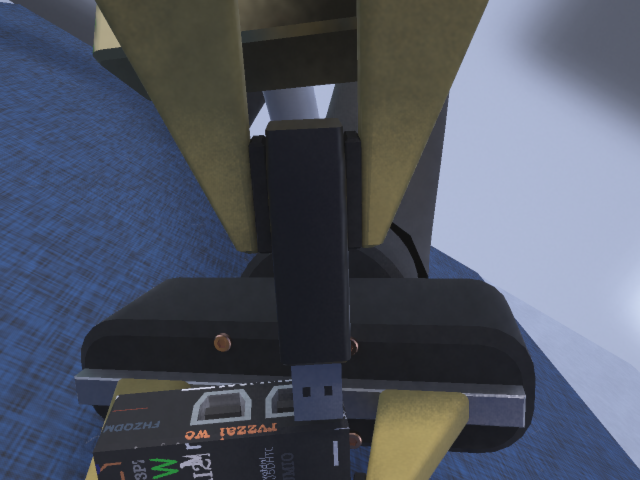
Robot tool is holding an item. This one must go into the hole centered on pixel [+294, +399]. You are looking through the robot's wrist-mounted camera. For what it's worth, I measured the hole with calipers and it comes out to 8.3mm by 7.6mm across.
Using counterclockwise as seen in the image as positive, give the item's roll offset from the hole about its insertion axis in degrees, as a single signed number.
-4

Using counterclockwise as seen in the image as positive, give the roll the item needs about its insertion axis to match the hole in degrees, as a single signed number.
4

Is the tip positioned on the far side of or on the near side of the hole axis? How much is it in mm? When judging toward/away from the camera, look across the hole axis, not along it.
7.2 mm to the near side

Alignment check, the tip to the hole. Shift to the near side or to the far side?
far side

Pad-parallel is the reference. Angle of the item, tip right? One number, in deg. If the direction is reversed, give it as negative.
0
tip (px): (318, 407)
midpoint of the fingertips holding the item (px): (309, 244)
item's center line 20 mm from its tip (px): (312, 301)
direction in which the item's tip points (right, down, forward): [0.04, 0.95, 0.32]
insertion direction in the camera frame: [0.04, 0.95, 0.32]
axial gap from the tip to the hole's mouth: 2.9 mm
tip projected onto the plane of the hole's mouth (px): (319, 422)
